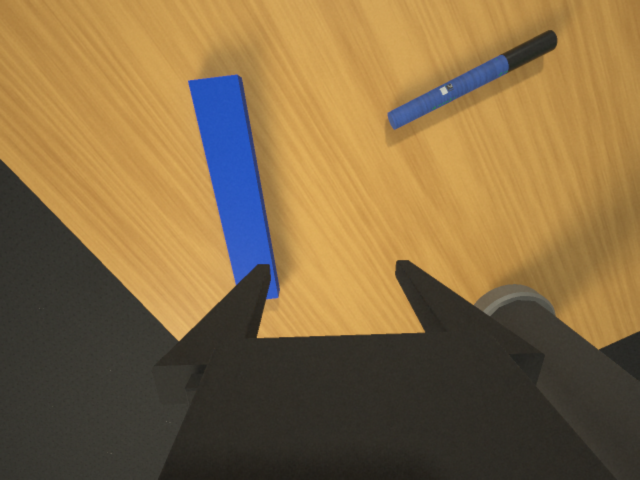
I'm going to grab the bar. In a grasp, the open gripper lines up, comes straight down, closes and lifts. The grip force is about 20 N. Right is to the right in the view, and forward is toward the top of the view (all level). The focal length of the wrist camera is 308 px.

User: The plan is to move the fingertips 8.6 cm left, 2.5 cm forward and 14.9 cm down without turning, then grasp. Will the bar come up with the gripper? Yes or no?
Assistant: Yes

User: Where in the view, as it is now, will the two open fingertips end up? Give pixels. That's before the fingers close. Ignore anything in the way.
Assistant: (194, 176) and (263, 174)

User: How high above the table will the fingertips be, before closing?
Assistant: 0.7 cm
